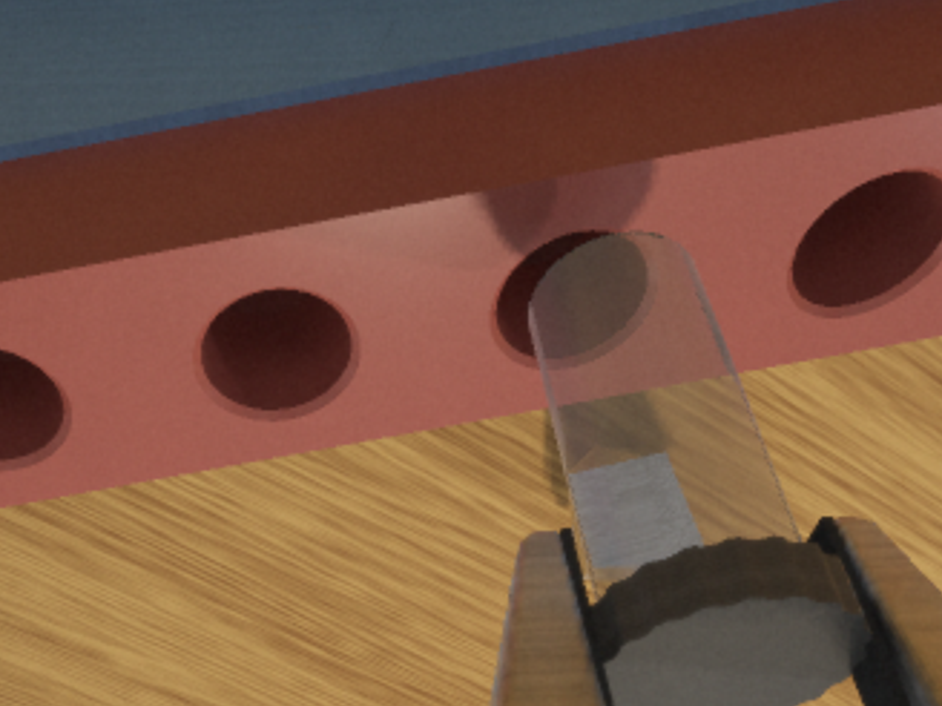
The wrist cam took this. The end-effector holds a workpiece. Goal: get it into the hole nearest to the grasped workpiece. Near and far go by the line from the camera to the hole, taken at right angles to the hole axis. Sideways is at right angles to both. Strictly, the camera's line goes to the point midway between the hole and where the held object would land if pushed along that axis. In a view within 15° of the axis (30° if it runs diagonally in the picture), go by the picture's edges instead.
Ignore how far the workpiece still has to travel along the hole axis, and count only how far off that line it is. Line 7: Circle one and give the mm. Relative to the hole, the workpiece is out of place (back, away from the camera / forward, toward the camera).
Forward, toward the camera, 10.2 mm
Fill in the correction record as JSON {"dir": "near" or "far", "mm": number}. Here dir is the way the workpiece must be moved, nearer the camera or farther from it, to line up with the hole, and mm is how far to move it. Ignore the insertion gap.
{"dir": "far", "mm": 10.2}
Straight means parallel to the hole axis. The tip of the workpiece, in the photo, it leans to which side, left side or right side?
right
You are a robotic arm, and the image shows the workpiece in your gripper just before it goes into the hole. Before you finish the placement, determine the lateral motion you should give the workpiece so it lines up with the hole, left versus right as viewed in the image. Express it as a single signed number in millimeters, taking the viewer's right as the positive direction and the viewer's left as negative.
-4.2 mm
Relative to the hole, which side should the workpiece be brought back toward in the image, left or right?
Left
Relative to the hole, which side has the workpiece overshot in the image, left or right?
Right
